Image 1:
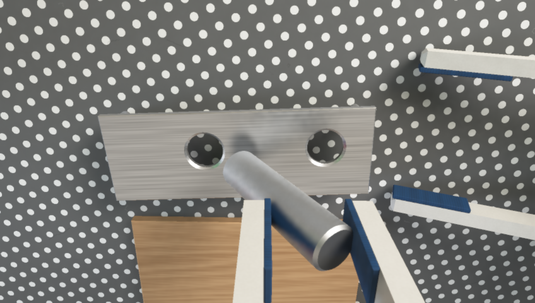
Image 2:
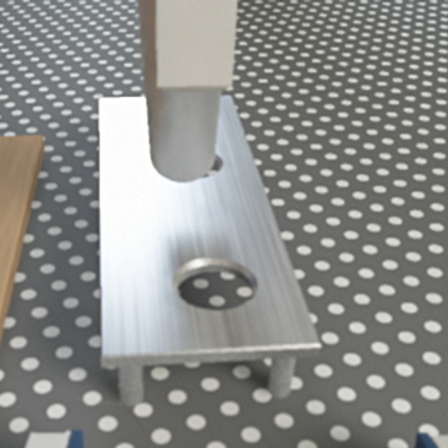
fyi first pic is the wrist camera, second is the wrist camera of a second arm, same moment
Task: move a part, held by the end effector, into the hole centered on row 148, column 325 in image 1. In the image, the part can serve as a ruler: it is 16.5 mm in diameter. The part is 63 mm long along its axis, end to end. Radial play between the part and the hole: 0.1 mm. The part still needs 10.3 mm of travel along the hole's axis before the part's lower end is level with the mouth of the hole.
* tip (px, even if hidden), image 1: (239, 167)
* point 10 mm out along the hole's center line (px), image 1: (329, 156)
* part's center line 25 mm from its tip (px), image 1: (269, 193)
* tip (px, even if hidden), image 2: (181, 156)
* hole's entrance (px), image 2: (214, 283)
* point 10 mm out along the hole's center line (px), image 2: (216, 244)
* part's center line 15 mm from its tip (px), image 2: (182, 120)
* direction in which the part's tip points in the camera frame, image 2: [0.01, 0.28, 0.96]
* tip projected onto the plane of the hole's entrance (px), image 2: (181, 193)
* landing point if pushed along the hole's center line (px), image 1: (240, 158)
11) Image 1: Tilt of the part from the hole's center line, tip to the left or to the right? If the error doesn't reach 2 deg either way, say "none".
left
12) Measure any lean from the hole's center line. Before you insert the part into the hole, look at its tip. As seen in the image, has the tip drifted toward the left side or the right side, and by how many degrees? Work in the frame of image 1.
The left side, 31 degrees
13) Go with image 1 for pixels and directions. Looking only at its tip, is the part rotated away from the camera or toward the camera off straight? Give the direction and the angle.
Toward the camera, 6°
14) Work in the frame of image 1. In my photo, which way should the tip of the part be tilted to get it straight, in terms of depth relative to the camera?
Away from the camera
